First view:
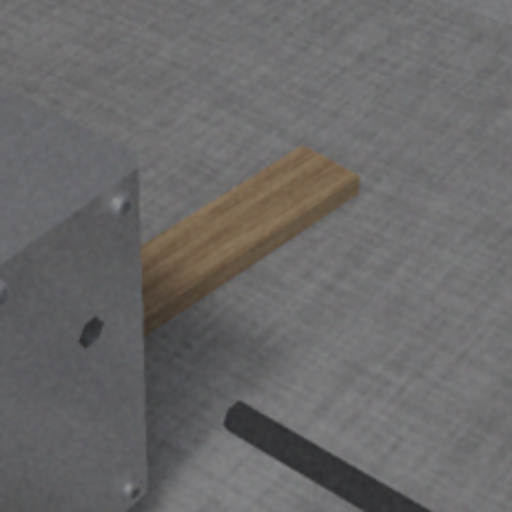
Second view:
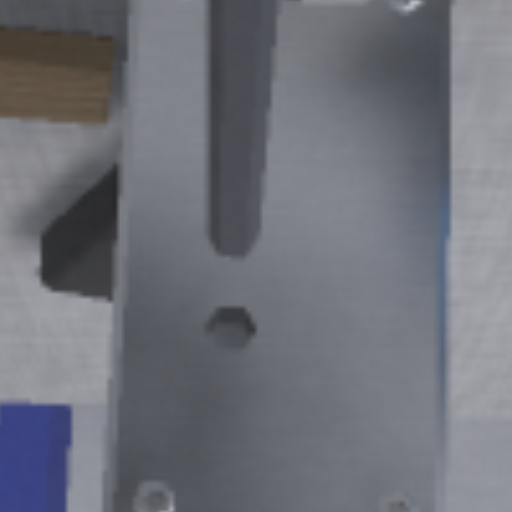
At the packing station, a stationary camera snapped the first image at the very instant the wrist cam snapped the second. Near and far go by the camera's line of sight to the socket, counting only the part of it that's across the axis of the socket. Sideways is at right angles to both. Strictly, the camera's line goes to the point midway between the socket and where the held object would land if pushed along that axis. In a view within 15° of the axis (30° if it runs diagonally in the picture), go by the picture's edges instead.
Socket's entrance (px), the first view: [91, 331]
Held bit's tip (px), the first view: [232, 414]
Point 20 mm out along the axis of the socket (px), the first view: [197, 394]
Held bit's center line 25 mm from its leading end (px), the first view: [385, 504]
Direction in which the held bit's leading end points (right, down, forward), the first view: [-0.75, -0.38, 0.55]
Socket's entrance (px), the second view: [230, 328]
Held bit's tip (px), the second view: [233, 236]
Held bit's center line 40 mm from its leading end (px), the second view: [241, 23]
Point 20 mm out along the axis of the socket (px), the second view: [233, 262]
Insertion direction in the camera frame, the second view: [-0.03, 0.22, 0.98]
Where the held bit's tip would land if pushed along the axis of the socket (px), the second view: [229, 326]
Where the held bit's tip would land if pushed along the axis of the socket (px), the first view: [92, 332]
